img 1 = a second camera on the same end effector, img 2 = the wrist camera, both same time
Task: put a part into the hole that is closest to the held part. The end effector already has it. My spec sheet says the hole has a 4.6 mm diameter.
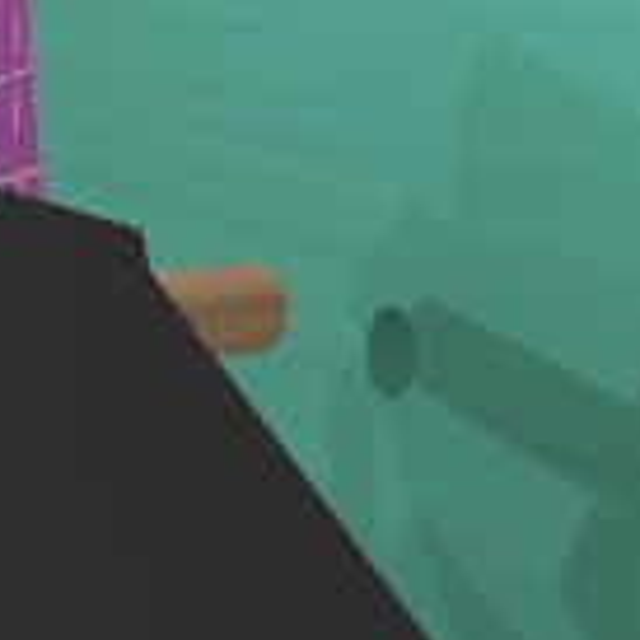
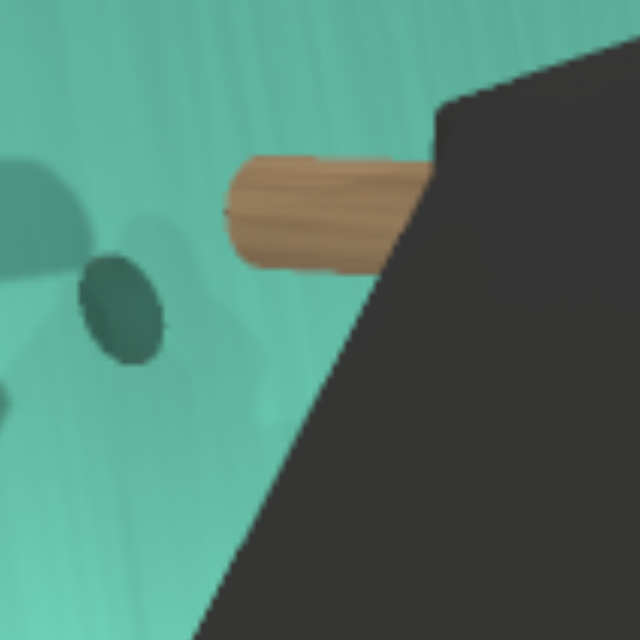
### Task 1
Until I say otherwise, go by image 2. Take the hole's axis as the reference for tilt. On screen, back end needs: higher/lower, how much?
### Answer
Higher, 19°
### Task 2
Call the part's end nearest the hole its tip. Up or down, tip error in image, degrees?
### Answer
Up 19°
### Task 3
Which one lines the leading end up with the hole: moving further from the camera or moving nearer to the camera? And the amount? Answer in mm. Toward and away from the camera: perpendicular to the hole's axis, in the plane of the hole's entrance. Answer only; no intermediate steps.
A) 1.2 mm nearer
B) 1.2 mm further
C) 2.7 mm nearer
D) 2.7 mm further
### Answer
C
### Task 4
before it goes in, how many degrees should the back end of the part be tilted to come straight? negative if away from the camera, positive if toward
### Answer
-7°
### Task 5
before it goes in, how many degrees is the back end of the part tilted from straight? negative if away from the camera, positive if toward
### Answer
+7°
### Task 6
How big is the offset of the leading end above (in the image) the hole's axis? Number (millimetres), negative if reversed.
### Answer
1.5
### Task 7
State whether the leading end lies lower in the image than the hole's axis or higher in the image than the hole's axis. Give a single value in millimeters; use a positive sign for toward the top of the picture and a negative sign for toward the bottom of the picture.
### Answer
1.5
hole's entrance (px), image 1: (390, 352)
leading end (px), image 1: (257, 308)
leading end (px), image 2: (258, 211)
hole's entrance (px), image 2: (122, 309)
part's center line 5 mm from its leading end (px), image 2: (359, 217)
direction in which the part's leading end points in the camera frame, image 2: [-0.81, -0.08, 0.58]
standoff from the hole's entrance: 6.0 mm
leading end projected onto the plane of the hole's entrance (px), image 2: (148, 257)
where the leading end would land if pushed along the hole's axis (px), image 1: (369, 305)
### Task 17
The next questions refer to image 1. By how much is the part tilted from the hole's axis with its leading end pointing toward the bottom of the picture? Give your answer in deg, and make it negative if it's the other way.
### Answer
-3
